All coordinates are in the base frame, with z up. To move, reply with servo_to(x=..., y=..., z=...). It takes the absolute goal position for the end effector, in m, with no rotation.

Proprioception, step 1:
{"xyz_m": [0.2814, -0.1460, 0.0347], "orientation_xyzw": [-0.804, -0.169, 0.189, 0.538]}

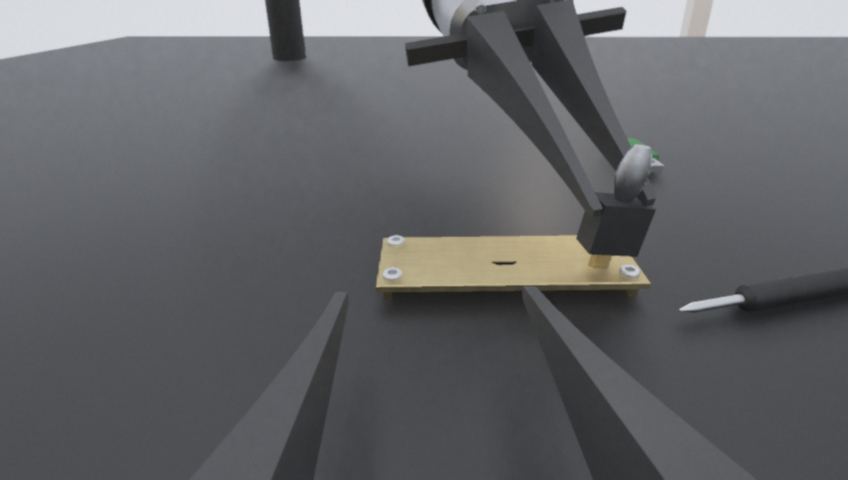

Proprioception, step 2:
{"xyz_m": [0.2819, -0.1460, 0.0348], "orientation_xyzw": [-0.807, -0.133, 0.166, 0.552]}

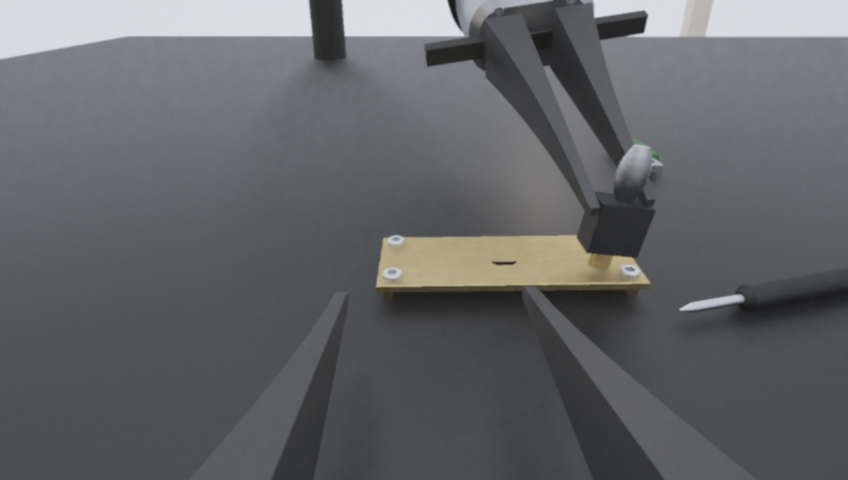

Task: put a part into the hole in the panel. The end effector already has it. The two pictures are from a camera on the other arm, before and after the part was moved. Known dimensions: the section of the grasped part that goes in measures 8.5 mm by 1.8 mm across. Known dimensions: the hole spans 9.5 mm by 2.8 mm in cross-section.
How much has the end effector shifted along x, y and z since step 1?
[0.0005, 0.0000, 0.0001]

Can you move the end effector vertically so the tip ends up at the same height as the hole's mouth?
servo_to(x=0.2819, y=-0.1460, z=0.0340)

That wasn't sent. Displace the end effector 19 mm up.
servo_to(x=0.2819, y=-0.1460, z=0.0538)
